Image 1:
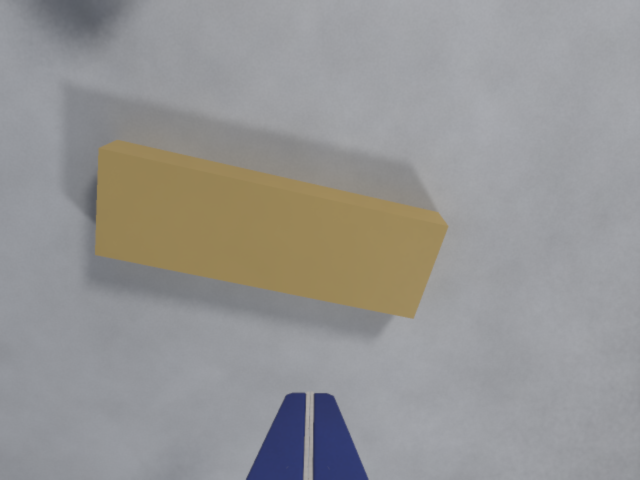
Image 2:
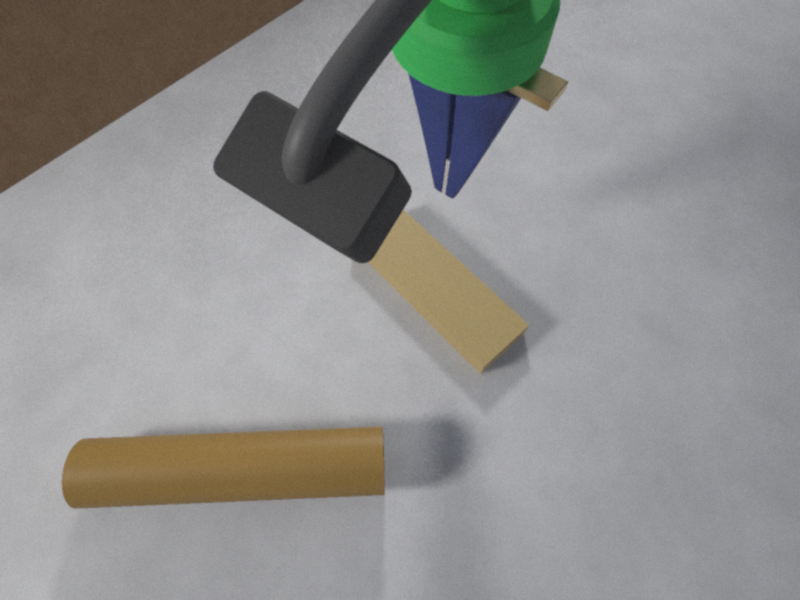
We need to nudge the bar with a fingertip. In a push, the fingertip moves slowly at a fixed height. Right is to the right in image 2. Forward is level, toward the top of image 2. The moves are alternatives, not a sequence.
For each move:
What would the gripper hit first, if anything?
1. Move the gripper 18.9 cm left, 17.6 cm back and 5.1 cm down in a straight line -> The rod
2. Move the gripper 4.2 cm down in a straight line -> Nothing
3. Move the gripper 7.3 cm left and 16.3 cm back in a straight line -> Nothing
